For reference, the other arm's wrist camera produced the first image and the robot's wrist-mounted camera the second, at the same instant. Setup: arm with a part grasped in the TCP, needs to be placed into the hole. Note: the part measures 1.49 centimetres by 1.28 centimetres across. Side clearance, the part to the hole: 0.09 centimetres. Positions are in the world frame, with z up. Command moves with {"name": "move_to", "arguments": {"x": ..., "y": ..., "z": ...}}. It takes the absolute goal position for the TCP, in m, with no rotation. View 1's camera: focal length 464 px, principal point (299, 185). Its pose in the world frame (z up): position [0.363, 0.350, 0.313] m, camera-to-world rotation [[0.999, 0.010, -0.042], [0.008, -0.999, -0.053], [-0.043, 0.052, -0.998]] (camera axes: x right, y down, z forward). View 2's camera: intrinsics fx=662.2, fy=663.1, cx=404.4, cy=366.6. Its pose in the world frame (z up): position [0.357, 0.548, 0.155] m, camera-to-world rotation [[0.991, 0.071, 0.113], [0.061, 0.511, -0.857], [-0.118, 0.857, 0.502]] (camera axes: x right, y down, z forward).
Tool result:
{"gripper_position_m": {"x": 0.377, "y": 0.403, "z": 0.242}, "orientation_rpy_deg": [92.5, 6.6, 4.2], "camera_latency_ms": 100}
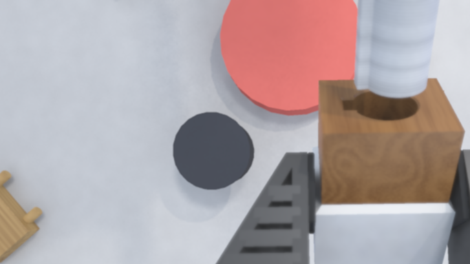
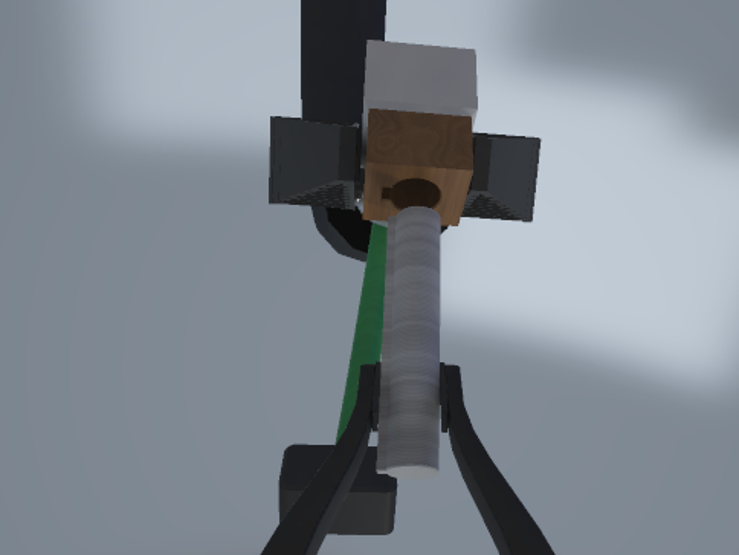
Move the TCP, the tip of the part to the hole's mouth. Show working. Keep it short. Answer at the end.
Now at {"x": 0.377, "y": 0.403, "z": 0.242}
Move by {"x": -0.001, "y": -0.003, "z": -0.005}
x: 0.377 - 0.001 = 0.376
y: 0.403 - 0.003 = 0.400
z: 0.242 - 0.005 = 0.237
Final answer: {"name": "move_to", "arguments": {"x": 0.376, "y": 0.400, "z": 0.237}}

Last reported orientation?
[92.5, 6.6, 4.2]

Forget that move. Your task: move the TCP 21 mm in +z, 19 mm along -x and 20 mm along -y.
{"name": "move_to", "arguments": {"x": 0.358, "y": 0.383, "z": 0.263}}
